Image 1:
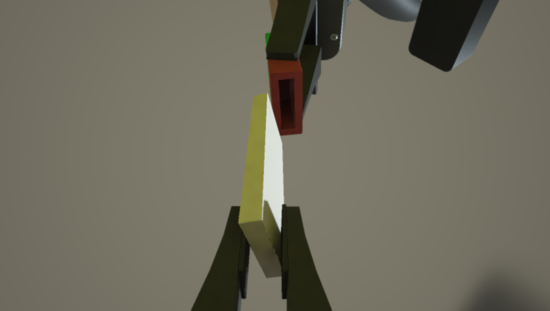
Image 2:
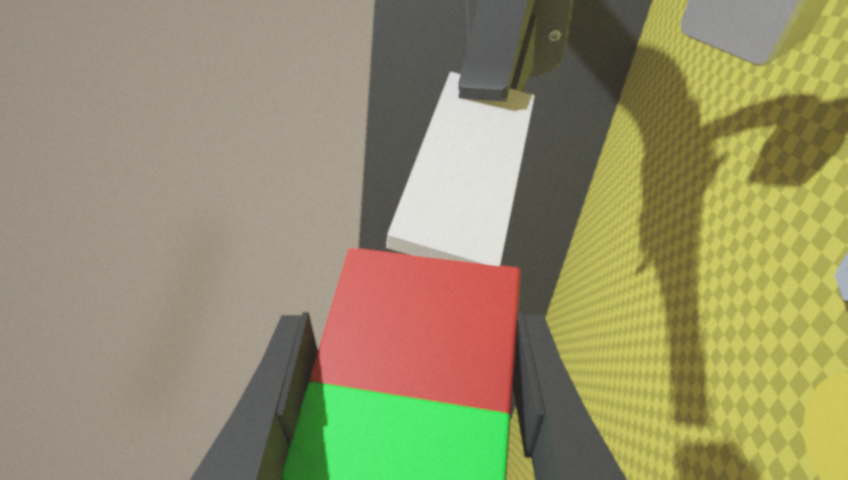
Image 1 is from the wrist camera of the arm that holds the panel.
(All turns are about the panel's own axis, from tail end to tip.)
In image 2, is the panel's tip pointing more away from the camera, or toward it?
Toward
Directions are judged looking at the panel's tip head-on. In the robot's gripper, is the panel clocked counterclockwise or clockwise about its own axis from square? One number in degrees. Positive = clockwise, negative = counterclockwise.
+14
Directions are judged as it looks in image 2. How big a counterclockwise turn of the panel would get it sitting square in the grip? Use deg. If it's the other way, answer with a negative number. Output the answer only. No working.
+14
